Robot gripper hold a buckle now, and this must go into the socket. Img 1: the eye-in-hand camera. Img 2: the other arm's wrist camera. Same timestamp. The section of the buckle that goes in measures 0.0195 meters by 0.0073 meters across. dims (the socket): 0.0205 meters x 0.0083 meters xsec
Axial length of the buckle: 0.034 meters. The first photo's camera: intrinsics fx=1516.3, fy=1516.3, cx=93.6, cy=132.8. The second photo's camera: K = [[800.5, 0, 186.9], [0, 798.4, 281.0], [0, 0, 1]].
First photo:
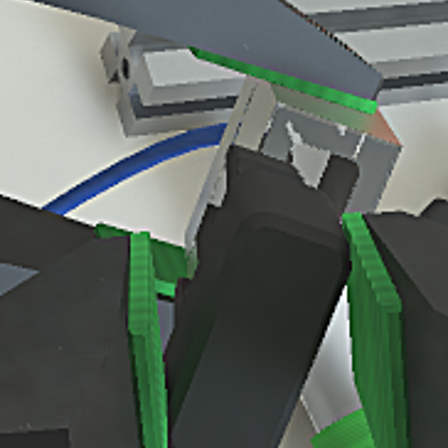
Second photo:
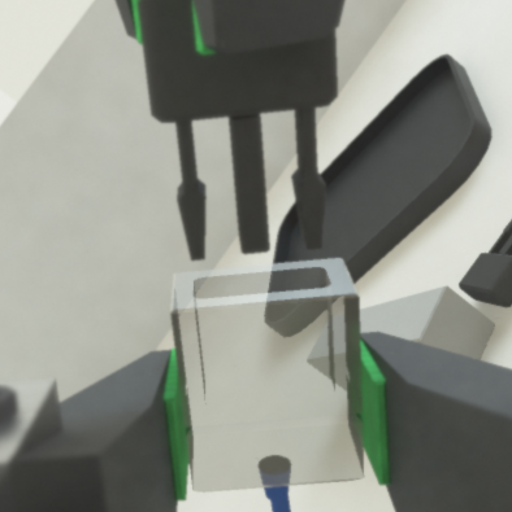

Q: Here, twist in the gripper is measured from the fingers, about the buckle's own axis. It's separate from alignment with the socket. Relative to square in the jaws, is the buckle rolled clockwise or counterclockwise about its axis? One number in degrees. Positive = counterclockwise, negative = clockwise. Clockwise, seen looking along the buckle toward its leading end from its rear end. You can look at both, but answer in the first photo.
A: -25
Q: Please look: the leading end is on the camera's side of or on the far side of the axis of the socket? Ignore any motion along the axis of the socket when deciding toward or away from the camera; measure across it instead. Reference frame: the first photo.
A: Camera's side
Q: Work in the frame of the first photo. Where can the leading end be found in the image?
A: (233, 229)
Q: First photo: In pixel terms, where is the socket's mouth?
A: (295, 234)
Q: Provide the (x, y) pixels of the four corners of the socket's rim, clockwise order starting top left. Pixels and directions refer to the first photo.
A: (294, 139), (363, 164), (296, 327), (228, 303)
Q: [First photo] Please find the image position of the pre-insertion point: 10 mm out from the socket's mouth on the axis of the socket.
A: (303, 263)
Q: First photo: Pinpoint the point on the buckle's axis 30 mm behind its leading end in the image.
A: (252, 333)
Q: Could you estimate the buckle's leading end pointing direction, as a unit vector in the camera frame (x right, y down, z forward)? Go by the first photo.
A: [0.04, -0.24, 0.97]
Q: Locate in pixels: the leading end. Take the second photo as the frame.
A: (254, 245)
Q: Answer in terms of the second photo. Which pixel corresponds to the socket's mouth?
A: (260, 282)
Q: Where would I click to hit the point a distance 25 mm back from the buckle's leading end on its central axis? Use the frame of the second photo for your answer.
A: (239, 60)
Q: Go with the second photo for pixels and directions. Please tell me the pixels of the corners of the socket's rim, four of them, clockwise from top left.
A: (193, 278), (324, 266), (332, 287), (193, 299)
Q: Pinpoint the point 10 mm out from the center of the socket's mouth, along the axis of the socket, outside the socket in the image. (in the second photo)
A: (255, 220)
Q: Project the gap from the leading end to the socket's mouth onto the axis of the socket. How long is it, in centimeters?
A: 0.9 cm
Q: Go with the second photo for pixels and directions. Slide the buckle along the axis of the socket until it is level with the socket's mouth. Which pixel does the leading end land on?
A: (258, 305)
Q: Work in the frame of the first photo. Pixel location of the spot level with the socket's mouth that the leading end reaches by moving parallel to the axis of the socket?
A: (229, 204)
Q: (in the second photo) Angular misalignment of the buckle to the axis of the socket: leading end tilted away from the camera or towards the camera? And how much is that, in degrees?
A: 0°
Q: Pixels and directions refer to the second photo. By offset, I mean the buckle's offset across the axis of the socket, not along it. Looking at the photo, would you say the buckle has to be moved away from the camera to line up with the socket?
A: Yes
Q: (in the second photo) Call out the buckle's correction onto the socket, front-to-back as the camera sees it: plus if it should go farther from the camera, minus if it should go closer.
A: +8 mm
